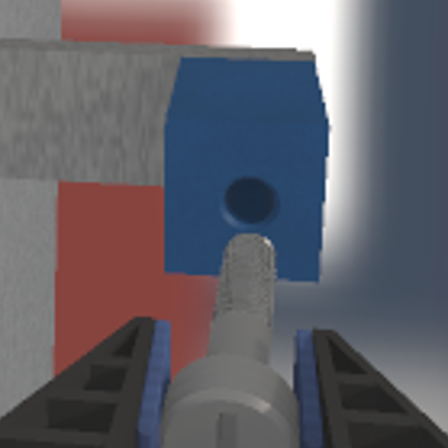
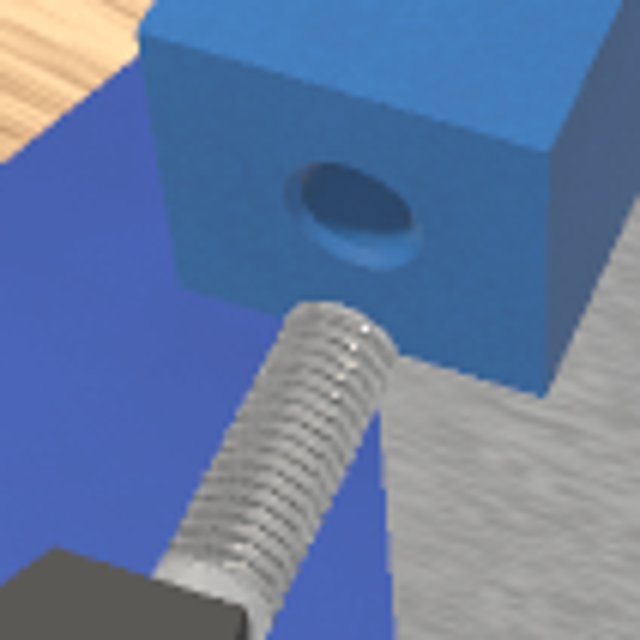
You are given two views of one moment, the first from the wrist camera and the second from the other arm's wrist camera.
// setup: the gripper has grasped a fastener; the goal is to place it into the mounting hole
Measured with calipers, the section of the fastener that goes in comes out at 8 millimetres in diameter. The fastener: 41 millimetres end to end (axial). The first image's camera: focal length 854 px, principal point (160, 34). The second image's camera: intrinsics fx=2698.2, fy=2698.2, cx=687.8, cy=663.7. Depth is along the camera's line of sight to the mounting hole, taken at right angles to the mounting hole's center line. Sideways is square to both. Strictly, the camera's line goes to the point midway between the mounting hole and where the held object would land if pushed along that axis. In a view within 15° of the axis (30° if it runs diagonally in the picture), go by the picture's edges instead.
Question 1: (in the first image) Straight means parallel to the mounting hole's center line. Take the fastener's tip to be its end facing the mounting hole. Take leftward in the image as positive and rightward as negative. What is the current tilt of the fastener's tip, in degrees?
-3°

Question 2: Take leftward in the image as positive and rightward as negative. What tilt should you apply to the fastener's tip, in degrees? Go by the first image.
3°

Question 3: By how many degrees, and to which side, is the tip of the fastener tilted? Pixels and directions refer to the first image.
3° to the right

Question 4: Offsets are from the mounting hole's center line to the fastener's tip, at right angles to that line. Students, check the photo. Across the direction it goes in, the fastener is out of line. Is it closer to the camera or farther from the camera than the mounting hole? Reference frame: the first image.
Farther
